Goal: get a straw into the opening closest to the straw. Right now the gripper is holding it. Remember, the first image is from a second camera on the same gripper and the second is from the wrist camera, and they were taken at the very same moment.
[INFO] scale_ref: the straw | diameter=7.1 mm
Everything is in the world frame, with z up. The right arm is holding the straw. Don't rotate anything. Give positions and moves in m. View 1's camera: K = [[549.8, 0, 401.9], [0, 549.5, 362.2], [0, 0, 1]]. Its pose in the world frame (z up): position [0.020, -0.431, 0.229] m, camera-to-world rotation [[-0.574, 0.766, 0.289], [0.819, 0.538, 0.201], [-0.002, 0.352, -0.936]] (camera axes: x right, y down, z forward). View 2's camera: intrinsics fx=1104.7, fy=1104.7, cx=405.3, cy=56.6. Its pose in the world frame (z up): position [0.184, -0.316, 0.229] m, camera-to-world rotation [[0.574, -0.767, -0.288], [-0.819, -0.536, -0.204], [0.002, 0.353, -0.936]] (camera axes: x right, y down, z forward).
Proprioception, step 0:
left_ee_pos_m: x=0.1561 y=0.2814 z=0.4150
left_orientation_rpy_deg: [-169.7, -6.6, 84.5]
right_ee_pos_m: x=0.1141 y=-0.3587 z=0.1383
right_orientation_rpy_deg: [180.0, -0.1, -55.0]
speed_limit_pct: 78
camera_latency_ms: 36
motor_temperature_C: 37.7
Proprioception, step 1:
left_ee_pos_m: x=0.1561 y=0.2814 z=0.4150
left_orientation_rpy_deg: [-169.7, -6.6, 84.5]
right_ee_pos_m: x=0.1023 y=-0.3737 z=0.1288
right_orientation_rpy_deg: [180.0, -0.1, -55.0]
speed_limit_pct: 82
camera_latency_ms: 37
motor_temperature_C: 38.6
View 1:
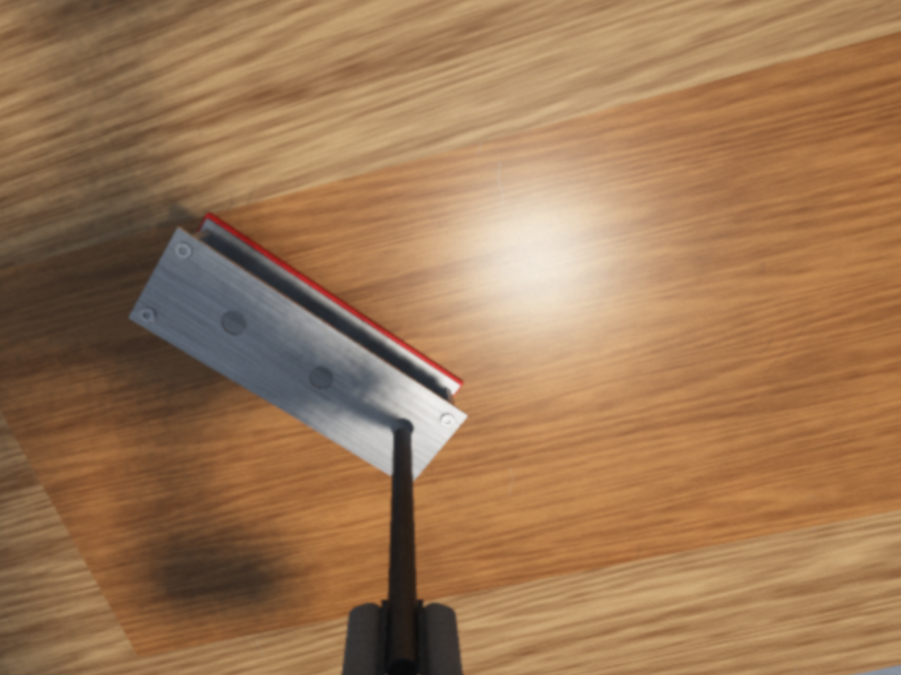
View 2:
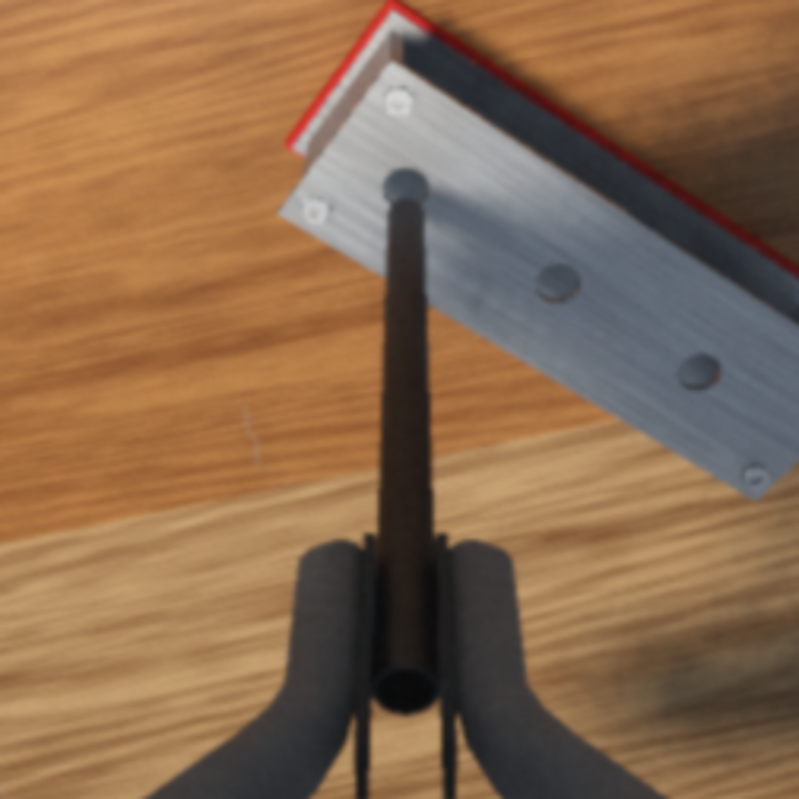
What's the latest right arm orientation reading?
[180.0, -0.1, -55.0]
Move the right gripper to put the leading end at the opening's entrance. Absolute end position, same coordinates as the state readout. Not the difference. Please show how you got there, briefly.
Now at x=0.1023 y=-0.3737 z=0.1288
Move by x=0.0009 y=0.0006 z=-0.0084
x: 0.1023 + 0.0009 = 0.1032
y: -0.3737 + 0.0006 = -0.3731
z: 0.1288 - 0.0084 = 0.1204
Final answer: x=0.1032 y=-0.3731 z=0.1204
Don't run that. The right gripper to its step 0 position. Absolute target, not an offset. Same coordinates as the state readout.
x=0.1141 y=-0.3587 z=0.1383
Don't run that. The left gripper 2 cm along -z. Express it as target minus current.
x=0.0000 y=0.0000 z=-0.0200
